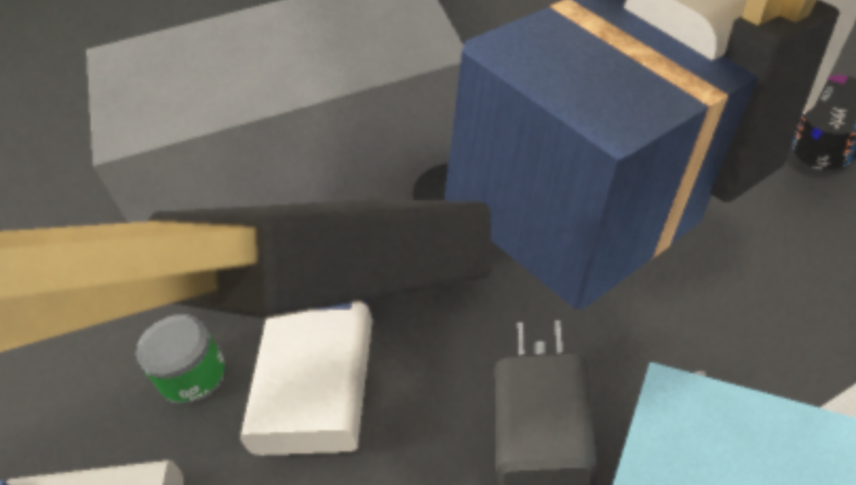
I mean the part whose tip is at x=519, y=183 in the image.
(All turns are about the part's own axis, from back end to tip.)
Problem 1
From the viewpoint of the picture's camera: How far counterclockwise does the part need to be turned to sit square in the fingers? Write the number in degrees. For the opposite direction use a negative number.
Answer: 4.9
